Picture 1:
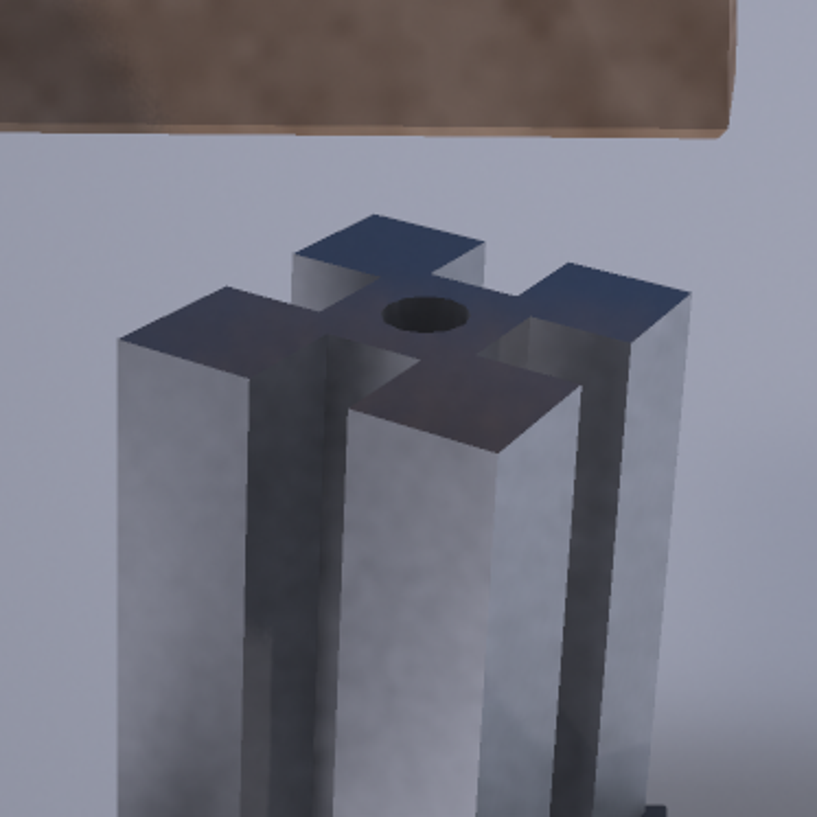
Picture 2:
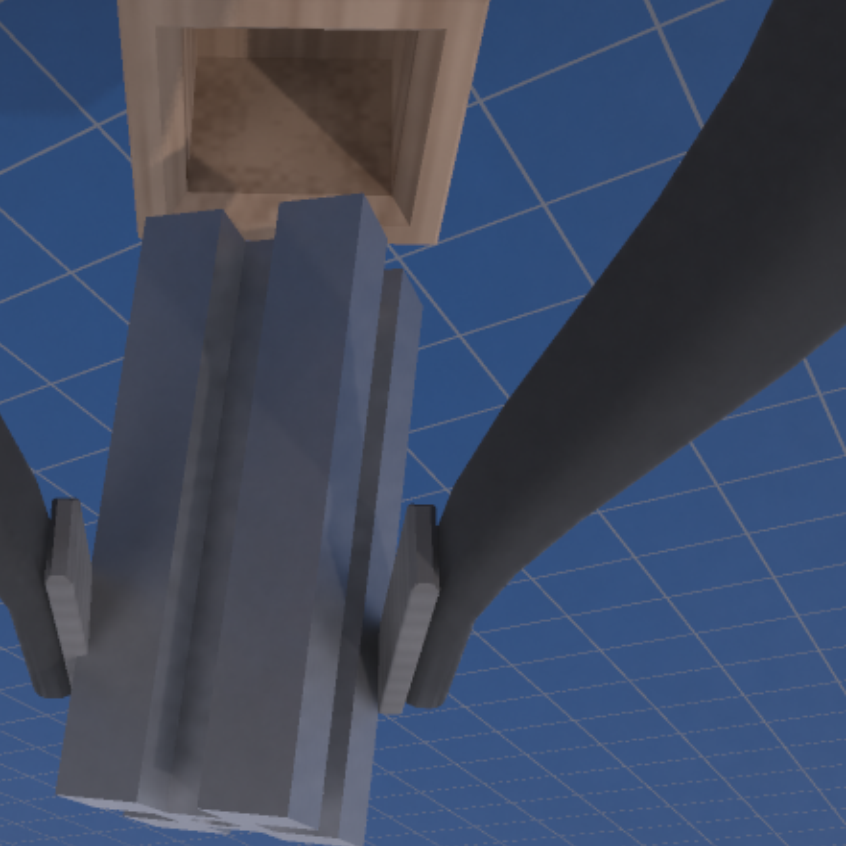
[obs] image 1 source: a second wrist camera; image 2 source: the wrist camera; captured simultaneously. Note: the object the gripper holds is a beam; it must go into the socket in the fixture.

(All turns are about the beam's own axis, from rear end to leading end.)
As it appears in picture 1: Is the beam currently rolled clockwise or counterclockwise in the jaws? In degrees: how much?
22° clockwise

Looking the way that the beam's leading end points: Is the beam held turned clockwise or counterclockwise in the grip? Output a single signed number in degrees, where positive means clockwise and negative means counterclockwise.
-22

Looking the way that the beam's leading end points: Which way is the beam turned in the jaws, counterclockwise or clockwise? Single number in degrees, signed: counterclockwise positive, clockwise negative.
22

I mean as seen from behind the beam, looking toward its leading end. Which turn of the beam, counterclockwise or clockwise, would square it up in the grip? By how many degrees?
22° clockwise
